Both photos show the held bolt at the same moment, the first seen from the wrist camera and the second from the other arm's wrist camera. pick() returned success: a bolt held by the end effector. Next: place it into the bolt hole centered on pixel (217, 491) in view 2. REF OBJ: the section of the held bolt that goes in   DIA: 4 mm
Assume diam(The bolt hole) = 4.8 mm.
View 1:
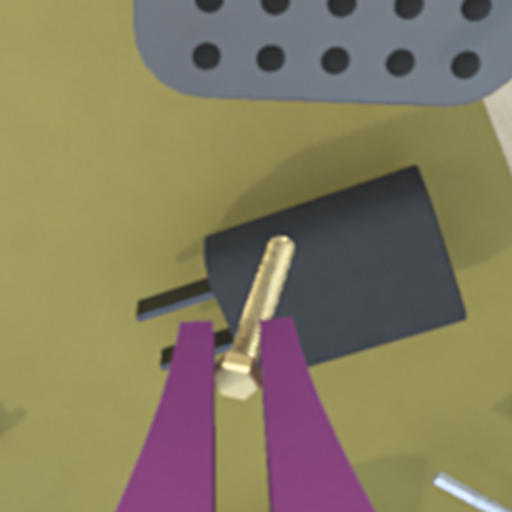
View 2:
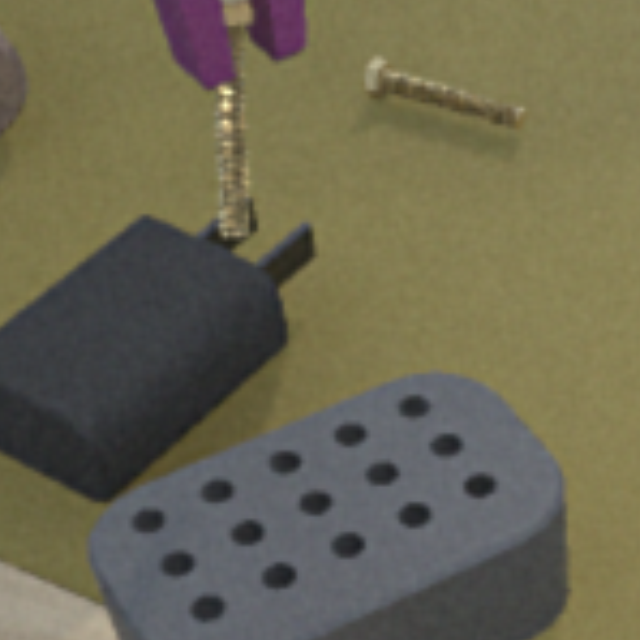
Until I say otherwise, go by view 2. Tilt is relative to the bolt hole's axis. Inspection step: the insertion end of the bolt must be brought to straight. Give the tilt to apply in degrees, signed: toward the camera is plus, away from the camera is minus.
-14.1°
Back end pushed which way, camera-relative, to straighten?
Toward the camera.
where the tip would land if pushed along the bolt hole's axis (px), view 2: (260, 348)
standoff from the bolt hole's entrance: 20.6 mm
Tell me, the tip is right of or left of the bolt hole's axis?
right
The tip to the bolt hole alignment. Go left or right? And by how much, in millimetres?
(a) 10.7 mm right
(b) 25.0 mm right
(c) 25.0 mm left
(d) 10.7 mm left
d
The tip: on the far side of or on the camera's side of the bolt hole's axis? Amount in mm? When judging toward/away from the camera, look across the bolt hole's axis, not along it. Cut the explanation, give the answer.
far side, 27.4 mm
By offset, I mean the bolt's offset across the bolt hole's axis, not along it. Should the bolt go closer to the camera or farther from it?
Closer
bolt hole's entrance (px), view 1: (400, 63)
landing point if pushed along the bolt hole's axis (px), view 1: (275, 188)
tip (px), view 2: (234, 232)
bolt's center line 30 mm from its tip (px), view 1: (236, 378)
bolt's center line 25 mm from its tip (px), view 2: (228, 44)
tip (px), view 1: (281, 246)
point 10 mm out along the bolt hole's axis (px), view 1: (410, 84)
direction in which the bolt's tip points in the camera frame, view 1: [0.31, -0.64, 0.71]
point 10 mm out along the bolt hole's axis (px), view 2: (203, 437)
